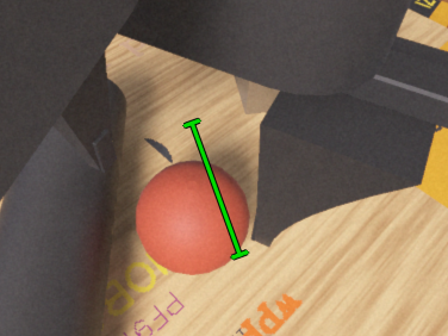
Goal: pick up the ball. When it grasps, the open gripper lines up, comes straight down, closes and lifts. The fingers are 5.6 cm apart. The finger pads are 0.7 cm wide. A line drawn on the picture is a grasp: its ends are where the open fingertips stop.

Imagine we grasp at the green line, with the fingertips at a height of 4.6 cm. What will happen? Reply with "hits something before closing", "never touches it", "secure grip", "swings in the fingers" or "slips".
never touches it
